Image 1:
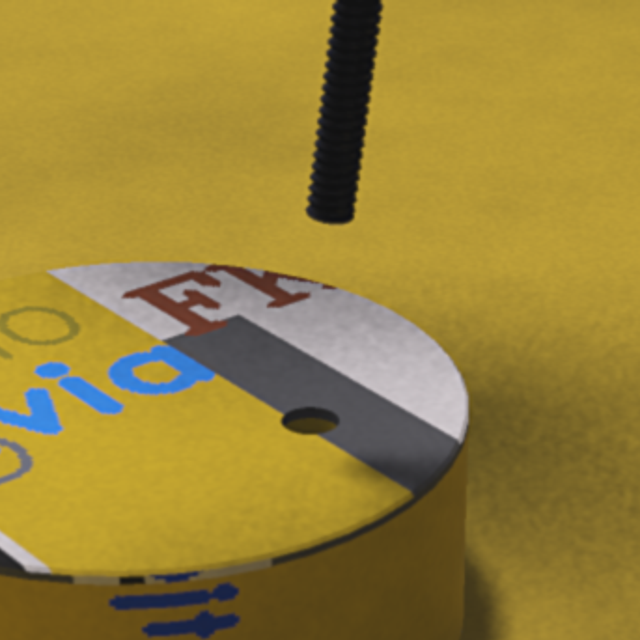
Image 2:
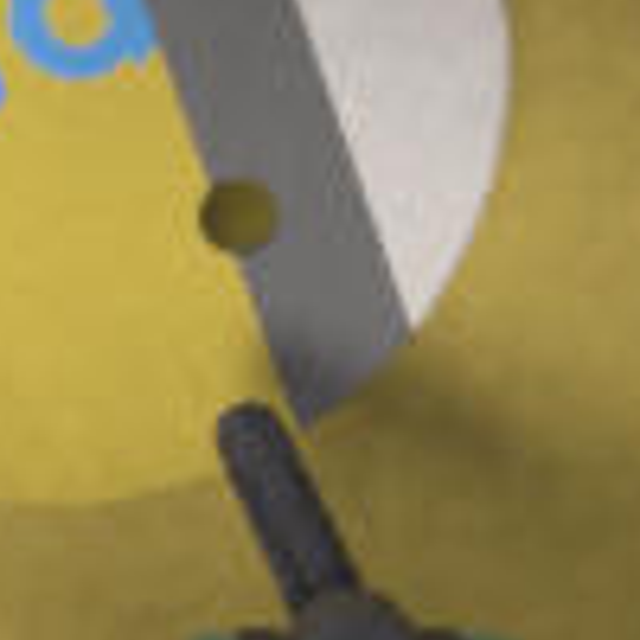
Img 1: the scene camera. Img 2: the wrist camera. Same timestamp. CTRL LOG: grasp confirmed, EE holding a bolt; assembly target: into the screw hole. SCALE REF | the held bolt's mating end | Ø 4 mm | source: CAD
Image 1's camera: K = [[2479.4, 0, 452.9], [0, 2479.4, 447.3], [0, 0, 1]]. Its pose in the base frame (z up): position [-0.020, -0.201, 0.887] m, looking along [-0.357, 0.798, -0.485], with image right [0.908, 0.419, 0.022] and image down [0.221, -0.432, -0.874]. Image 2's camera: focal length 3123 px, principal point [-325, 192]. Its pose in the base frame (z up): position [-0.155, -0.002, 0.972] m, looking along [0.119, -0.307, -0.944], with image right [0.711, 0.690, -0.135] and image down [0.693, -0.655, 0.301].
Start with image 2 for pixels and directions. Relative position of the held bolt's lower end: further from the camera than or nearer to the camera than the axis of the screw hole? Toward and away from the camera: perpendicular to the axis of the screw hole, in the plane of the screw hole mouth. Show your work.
Image 2: tip at [247, 432], screw hole at [239, 216]
Image 1: tip at [329, 216], screw hole at [310, 420]
Let g be the gap along the axis, d the offset away from image 2's camera, and s the offset to the right in image 2
s ≈ -0.8 mm
In image 2 it looks 11.9 mm out along the axis: 0.31 g + 0.95 d + 0.01 s = 11.9
In image 1 it looks 16.0 mm out along the axis: 0.88 g - 0.43 d + 0.2 s = 16.0
Solving: g = 21.1 mm, d = 5.6 mm
Final answer: further
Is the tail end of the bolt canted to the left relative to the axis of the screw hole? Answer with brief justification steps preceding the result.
Tip at [247, 432]
20 mm back along its center line: [319, 582]
If it were straight, that would be at [263, 584]
The difference has a component of 55.5 px to the right
At about 20.65 px/mm, that's 55.5 / 20.65 = 2.7 mm
Its tail end leans asin(2.7 / 20) = 8° that way, so its tip points to the left
Final answer: no
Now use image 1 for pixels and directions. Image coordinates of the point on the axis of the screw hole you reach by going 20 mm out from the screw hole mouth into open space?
[308, 202]
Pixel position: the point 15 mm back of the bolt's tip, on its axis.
[354, 32]
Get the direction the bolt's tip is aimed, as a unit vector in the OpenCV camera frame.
[-0.15, 0.89, 0.43]
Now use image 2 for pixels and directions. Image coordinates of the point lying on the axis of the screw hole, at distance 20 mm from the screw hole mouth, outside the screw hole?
[252, 328]
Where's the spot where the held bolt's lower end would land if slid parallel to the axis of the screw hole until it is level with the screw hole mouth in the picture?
[234, 304]
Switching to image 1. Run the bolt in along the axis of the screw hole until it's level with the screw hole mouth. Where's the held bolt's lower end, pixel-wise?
[330, 452]
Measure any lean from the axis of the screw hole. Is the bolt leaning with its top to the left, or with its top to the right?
Top to the right
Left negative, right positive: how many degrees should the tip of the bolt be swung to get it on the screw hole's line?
7°
